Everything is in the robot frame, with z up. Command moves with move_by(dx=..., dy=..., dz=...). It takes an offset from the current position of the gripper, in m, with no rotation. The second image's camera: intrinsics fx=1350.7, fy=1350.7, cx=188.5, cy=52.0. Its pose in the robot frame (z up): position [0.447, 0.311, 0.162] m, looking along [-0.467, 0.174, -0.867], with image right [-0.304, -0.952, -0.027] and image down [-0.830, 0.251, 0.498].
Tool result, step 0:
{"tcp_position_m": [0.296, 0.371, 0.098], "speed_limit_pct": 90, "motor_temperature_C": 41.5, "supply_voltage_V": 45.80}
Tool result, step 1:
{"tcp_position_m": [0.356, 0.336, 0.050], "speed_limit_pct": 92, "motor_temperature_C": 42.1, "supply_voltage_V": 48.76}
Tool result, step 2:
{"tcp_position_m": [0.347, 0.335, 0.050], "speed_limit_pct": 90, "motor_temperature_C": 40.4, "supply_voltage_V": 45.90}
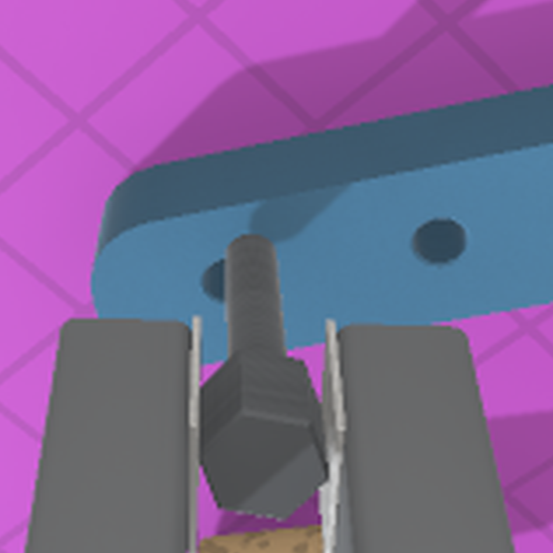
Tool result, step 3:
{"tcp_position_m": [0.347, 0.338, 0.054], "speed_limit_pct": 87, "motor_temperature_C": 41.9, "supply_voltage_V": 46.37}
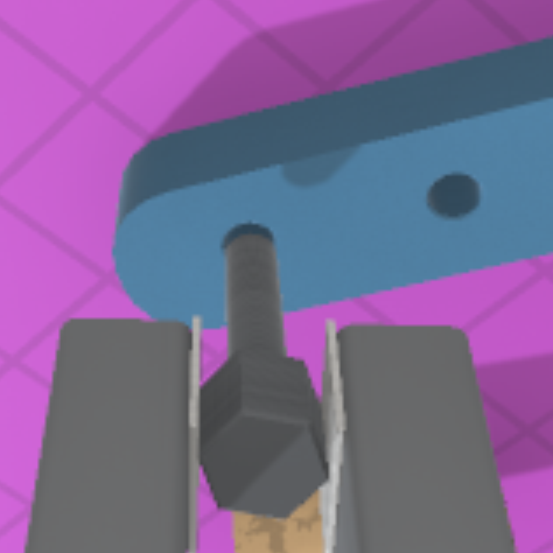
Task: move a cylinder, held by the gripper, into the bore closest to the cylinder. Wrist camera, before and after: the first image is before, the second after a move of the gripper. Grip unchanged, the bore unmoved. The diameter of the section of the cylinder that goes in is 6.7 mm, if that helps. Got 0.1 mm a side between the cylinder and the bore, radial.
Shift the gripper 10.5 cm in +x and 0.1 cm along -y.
move_by(dx=0.105, dy=-0.001, dz=0.000)
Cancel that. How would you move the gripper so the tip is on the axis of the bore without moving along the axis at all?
move_by(dx=-0.004, dy=0.001, dz=0.000)
